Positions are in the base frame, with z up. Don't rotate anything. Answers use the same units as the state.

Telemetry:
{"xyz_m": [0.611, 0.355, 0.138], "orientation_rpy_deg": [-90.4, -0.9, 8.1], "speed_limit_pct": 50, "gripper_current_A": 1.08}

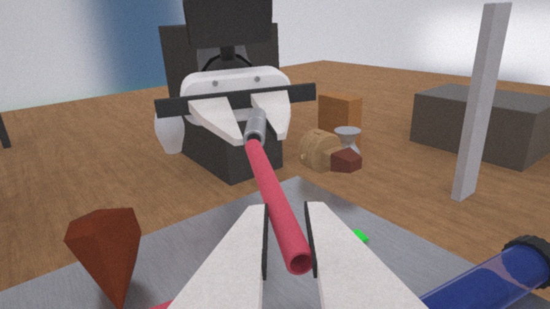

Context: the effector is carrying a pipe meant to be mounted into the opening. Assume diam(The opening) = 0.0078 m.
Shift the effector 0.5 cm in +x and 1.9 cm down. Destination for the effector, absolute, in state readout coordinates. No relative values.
[0.616, 0.355, 0.119]
